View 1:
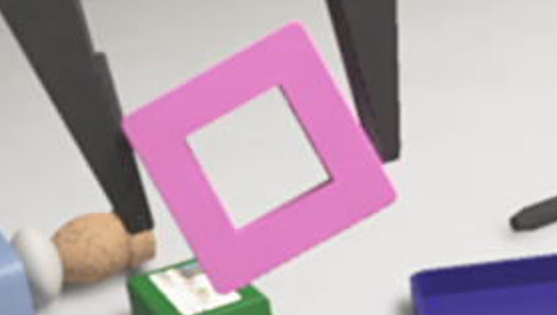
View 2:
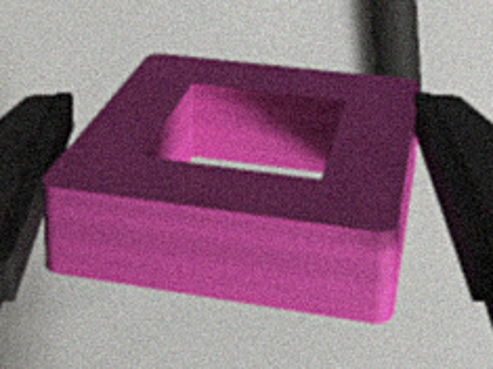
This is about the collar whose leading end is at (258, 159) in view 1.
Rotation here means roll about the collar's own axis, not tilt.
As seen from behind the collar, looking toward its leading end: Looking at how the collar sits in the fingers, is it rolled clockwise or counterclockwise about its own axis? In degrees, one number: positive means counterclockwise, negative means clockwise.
-13
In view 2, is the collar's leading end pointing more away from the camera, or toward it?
Away
